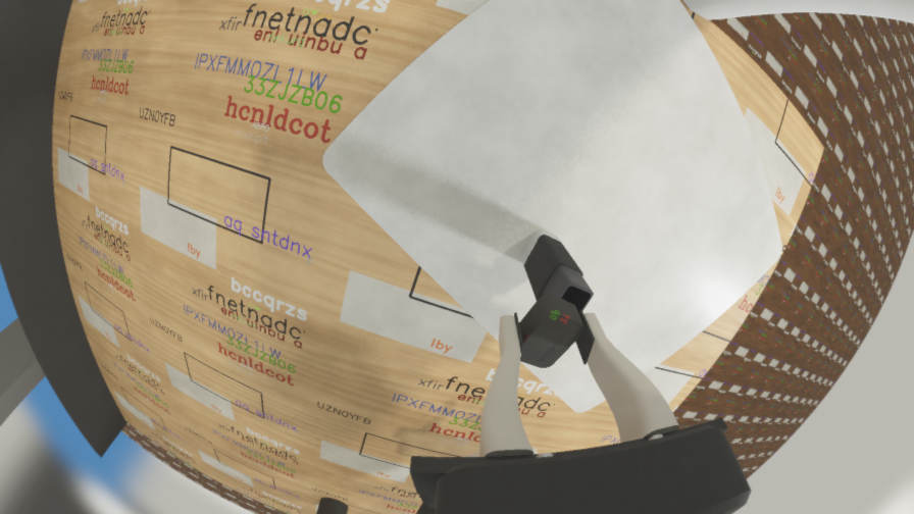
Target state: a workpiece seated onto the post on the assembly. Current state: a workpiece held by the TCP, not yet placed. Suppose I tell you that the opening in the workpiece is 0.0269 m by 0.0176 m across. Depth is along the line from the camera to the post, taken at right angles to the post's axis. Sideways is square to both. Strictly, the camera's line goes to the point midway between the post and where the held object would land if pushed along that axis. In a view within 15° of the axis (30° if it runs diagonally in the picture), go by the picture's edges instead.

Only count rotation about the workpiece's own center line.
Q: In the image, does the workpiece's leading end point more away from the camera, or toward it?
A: away
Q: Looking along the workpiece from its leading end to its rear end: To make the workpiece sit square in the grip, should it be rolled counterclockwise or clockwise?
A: clockwise
